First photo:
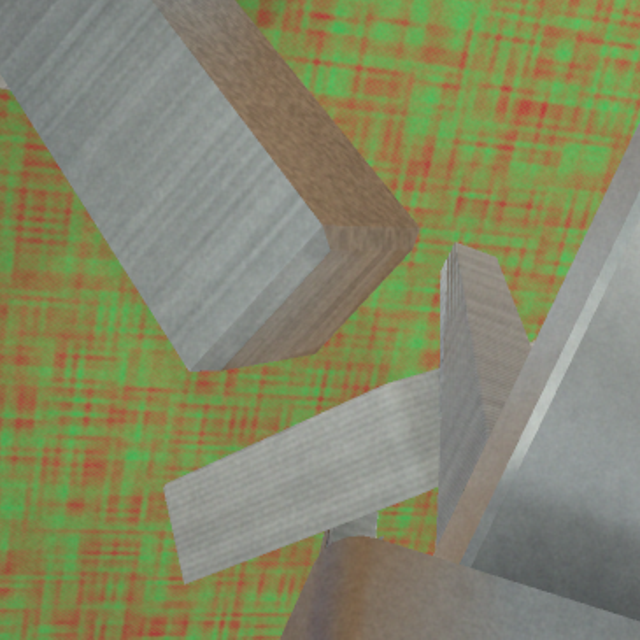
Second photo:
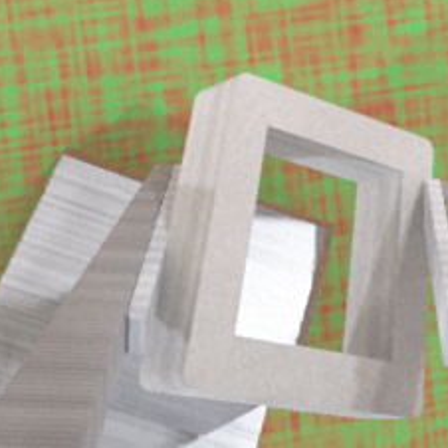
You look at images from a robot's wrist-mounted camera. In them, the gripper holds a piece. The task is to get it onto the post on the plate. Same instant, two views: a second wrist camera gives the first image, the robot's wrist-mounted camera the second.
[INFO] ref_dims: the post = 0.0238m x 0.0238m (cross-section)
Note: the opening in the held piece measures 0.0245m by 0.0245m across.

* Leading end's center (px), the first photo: [377, 403]
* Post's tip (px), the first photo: [322, 306]
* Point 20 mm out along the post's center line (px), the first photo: [418, 439]
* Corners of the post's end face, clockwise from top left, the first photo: [330, 250], [412, 249], [315, 354], [220, 371]
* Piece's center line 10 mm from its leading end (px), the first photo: [403, 491]
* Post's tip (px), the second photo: [247, 272]
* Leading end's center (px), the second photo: [282, 252]
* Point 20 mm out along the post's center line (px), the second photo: [285, 236]
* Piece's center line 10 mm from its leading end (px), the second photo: [327, 243]
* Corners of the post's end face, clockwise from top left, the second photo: [208, 186], [325, 229], [289, 366], [159, 322]
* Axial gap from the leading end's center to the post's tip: 14 mm
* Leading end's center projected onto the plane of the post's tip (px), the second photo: [257, 276]
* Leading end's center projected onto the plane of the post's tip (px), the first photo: [314, 315]
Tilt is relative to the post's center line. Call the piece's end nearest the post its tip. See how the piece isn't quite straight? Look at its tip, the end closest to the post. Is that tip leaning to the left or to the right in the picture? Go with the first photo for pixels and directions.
Right
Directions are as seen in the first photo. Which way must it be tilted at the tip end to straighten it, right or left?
left
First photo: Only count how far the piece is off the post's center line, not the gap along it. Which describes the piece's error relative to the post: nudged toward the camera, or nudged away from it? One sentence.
It's nudged away from the camera.
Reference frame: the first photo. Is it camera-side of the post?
No.
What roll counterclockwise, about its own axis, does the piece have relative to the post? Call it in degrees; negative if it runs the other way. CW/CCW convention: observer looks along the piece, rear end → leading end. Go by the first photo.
11
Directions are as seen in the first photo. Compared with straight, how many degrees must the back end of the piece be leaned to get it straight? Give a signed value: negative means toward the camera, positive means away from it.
-10°
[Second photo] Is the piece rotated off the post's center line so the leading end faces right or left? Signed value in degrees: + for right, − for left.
-21
